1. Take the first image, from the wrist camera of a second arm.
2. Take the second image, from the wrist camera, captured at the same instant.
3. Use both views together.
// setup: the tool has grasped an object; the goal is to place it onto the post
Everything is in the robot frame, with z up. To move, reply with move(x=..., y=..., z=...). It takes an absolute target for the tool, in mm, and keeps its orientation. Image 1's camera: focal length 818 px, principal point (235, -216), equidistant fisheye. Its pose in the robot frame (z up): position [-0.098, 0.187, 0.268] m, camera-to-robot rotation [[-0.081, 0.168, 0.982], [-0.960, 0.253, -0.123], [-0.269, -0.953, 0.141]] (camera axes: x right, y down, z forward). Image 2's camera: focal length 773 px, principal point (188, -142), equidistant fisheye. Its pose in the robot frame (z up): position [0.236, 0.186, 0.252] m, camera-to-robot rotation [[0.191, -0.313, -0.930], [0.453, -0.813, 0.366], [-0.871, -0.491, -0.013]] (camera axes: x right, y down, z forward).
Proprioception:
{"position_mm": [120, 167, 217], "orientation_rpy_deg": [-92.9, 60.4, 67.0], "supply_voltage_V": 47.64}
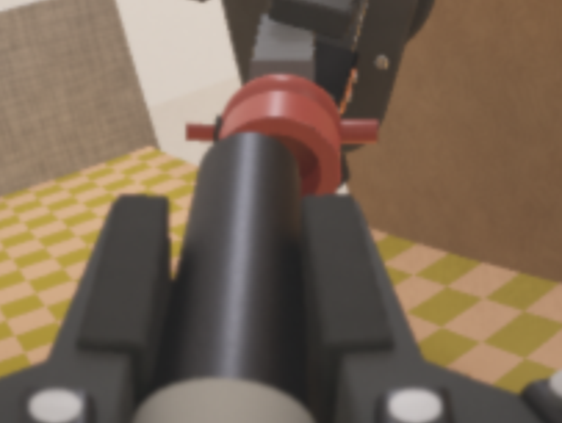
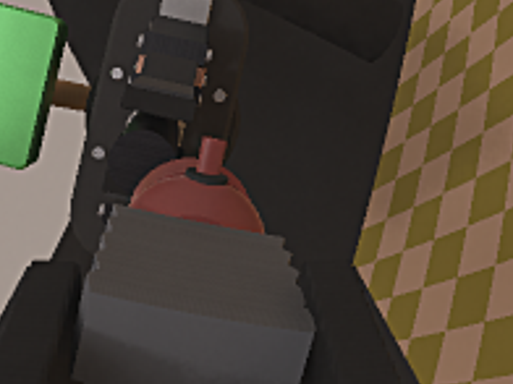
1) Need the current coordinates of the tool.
[120, 167, 217]

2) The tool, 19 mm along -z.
move(x=120, y=167, z=198)

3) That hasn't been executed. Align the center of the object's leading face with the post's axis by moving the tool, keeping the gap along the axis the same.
move(x=118, y=168, z=231)
